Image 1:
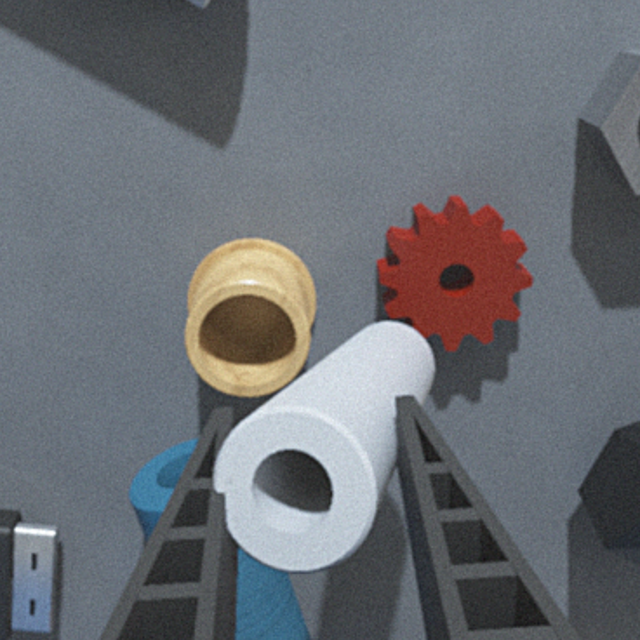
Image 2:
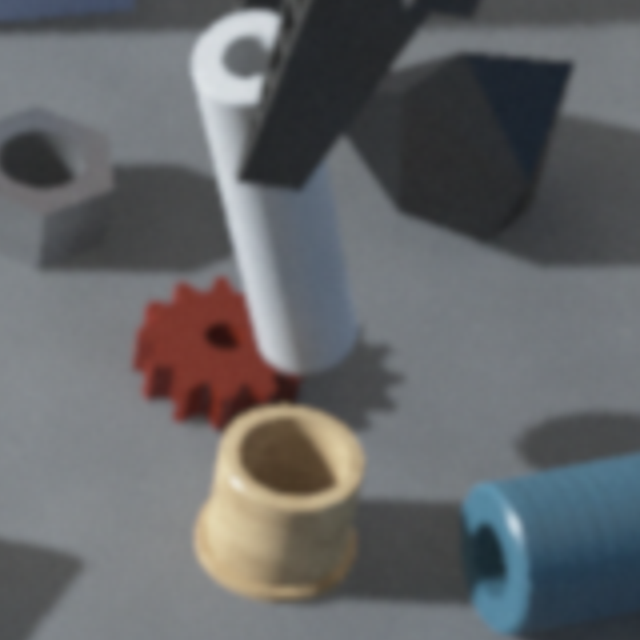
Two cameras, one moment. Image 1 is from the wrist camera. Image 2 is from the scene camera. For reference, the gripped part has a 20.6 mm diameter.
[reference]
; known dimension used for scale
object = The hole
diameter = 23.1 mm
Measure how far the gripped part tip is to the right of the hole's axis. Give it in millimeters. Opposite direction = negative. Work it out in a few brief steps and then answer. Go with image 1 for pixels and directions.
Tip at [389, 366], hole at [247, 340]
Gap along the axis ≈ 4.1 mm
Pushed straight in, it lands at [387, 359]
Its miss has a component of 138.2 px to the right
Scale that way ≈ 4.28 px/mm
Offset = 138.2 / 4.28 = 32.3 mm
Answer: 32.3
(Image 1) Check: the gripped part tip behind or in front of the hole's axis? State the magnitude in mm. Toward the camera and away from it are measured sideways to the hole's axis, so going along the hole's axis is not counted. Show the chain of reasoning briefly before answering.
Image 1: tip at [389, 366], hole at [247, 340]
Image 2: tip at [307, 330], hole at [293, 456]
Let g be the gap along the axis, d the offset away from image 1's camera, and s the offset to the right in image 1
s ≈ 32.3 mm
In image 1 it looks 2.4 mm out along the axis: 0.4 g + 0.9 d - 0.18 s = 2.4
In image 2 it looks 26.3 mm out along the axis: 0.71 g + 0.21 d + 0.68 s = 26.3
Solving: g = 3.9 mm, d = 7.4 mm
Answer: behind, 7.4 mm
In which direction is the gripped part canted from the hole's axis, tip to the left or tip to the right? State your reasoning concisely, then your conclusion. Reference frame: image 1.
Tip at [389, 366]
50 mm back along its center line: [353, 412]
If it were straight, that would be at [420, 490]
The difference has a component of 61.3 px to the left
At about 5.74 px/mm, that's 61.3 / 5.74 = 10.7 mm
Its rear end leans asin(10.7 / 50) = 12° that way, so its tip points to the right
Answer: right
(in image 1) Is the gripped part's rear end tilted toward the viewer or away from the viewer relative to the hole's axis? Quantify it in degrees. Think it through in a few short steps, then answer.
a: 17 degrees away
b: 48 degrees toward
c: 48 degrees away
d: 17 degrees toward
Tip at [389, 366]
50 mm back along its center line: [353, 412]
If it were straight, that would be at [420, 490]
The difference has a component of 73.3 px toward the viewer
At about 5.11 px/mm, that's 73.3 / 5.11 = 14.3 mm
Its rear end leans asin(14.3 / 50) = 17° that way, so its tip points away from the viewer
Answer: d
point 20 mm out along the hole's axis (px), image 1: [242, 379]
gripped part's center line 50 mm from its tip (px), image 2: [279, 197]
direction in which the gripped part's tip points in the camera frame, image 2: [0.26, 0.42, 0.87]
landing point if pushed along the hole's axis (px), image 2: [304, 345]
